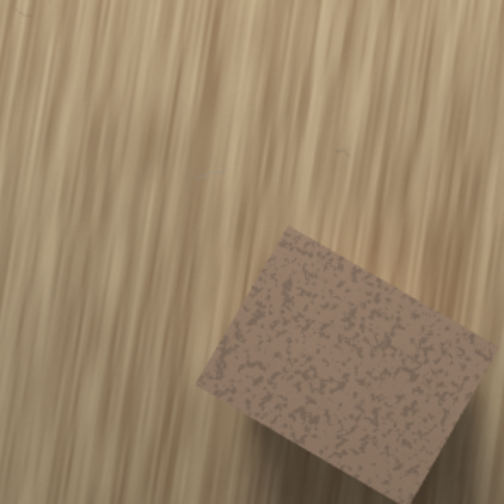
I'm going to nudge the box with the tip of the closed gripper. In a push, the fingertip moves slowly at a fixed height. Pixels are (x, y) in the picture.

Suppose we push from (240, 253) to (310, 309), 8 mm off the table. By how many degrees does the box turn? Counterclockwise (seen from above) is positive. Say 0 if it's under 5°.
0
